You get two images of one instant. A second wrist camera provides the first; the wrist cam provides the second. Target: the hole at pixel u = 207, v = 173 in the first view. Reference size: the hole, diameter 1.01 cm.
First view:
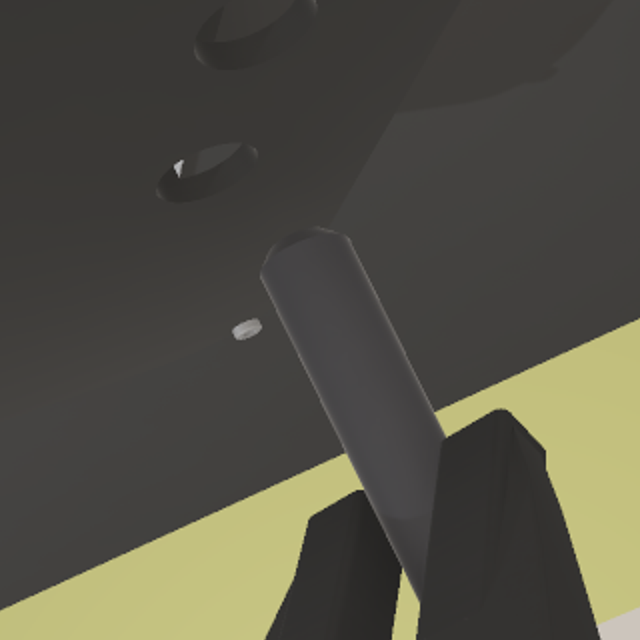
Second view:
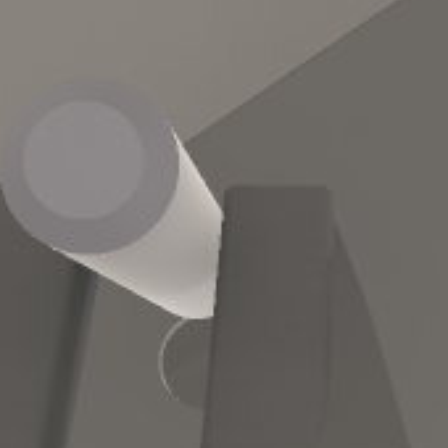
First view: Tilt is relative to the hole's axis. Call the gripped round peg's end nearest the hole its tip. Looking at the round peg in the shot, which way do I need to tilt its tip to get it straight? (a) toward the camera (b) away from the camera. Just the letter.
a

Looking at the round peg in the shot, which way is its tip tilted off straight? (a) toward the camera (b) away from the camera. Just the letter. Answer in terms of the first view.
b

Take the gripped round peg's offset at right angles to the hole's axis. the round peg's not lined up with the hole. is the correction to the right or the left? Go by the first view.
to the left

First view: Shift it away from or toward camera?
Toward

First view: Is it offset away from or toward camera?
Away

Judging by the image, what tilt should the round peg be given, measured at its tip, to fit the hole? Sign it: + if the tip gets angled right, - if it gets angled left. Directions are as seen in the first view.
-2.0°
